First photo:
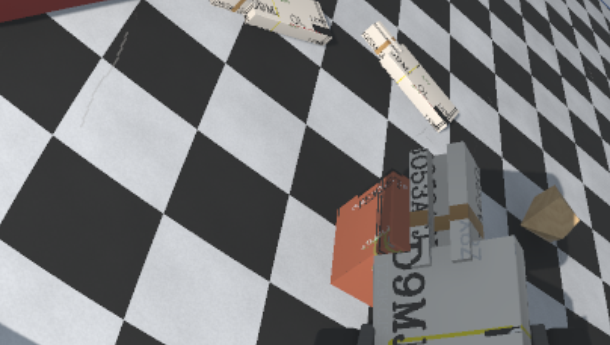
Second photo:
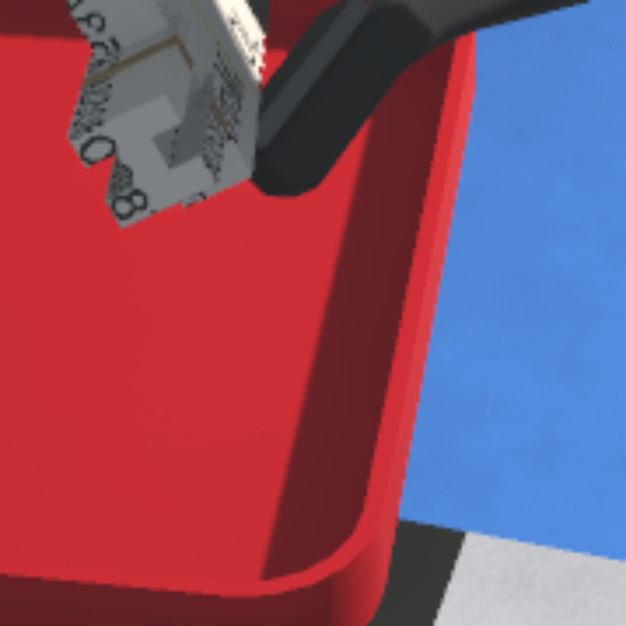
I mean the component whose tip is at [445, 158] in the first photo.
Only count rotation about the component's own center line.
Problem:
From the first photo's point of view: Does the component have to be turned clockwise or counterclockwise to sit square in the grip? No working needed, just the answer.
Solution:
clockwise

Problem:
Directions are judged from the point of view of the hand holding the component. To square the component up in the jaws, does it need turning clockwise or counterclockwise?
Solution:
clockwise
